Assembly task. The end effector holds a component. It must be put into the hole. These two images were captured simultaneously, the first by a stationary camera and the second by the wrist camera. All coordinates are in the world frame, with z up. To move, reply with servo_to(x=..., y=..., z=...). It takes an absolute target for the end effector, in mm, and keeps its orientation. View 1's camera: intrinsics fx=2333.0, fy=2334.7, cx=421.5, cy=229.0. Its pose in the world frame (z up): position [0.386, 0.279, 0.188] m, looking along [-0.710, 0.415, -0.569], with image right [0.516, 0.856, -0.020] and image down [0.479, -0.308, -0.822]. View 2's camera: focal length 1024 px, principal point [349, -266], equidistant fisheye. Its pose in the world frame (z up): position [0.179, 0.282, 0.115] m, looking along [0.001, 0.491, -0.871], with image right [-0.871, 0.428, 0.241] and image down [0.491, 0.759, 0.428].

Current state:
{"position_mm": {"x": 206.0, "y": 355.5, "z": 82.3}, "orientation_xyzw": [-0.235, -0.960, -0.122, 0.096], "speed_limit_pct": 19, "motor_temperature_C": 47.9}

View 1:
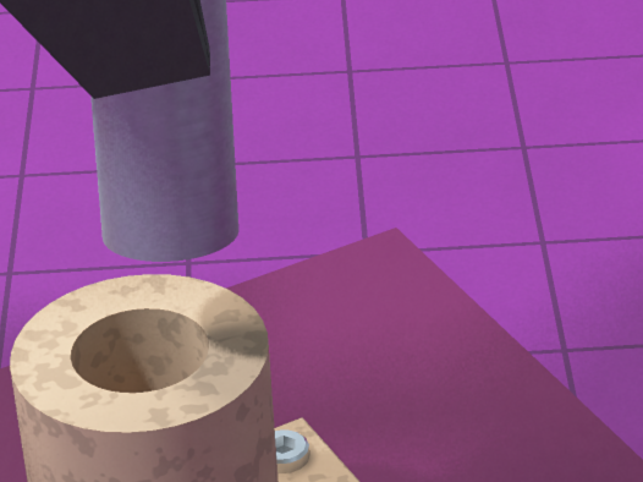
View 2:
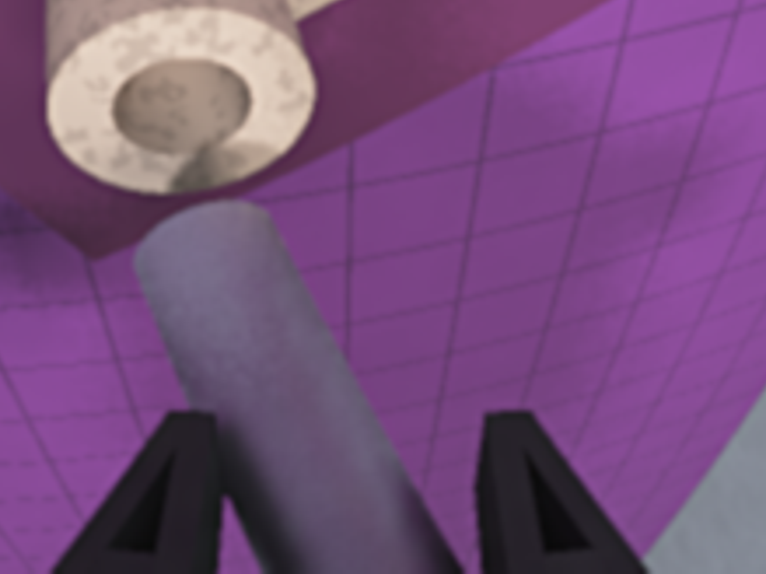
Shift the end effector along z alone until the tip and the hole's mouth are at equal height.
servo_to(x=206.0, y=355.5, z=68.2)
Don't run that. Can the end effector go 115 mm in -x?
servo_to(x=91.0, y=355.5, z=82.3)
